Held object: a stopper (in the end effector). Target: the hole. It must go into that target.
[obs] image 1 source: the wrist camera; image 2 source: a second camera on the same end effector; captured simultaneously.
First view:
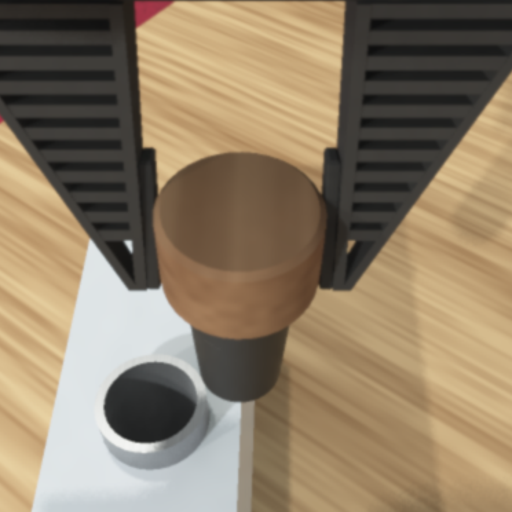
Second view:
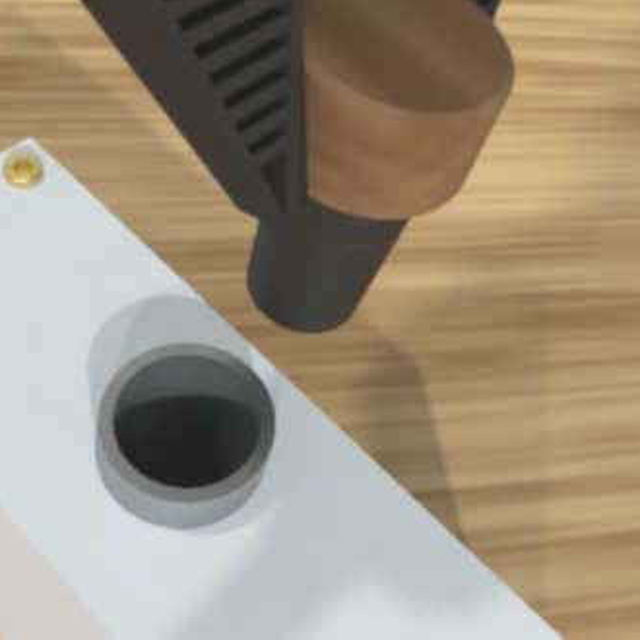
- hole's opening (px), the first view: (150, 401)
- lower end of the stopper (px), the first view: (239, 366)
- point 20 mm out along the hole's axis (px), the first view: (134, 343)
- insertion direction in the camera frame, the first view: [0.06, 0.65, 0.76]
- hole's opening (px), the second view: (188, 418)
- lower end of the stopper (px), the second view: (303, 284)
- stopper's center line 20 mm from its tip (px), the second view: (343, 184)
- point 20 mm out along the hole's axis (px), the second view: (204, 331)
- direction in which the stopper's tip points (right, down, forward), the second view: [-0.27, 0.68, 0.68]
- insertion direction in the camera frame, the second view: [-0.20, 0.68, 0.70]
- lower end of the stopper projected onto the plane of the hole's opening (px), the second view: (288, 336)
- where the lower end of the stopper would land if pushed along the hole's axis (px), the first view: (243, 400)
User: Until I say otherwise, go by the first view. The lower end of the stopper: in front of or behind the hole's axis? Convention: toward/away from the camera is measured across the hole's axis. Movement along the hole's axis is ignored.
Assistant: in front
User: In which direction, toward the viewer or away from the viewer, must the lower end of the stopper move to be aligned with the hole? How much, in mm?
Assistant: 4 mm away
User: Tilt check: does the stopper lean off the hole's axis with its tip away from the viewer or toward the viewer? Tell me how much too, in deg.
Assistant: 3 degrees away
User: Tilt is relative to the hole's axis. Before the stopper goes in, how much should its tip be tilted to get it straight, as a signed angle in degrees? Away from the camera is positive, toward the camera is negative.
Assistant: -3°
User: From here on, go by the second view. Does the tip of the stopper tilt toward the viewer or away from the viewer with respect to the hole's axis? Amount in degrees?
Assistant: 1 degree toward
